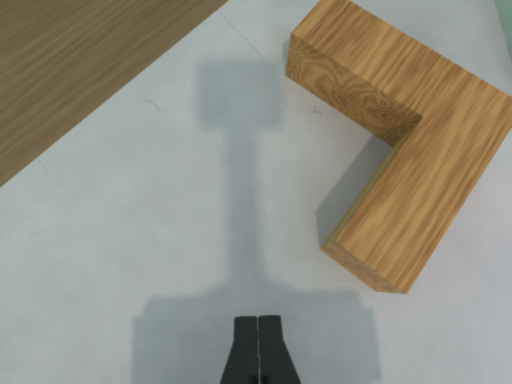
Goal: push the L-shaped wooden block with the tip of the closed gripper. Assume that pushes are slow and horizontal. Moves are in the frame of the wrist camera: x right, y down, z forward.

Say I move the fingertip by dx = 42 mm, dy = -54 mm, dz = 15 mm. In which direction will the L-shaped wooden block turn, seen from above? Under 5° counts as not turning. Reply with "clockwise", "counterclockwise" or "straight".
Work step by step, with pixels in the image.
The push goes from (257, 322) to (357, 181).
In the image, it goes mostly up.
The center of mass is at (392, 132).
The push's line passes through the center of mass.
Pushing up, through the center of mass, slides it with almost no turn.
Answer: straight

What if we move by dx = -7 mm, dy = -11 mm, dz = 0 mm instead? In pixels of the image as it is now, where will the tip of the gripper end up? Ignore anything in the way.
(239, 292)
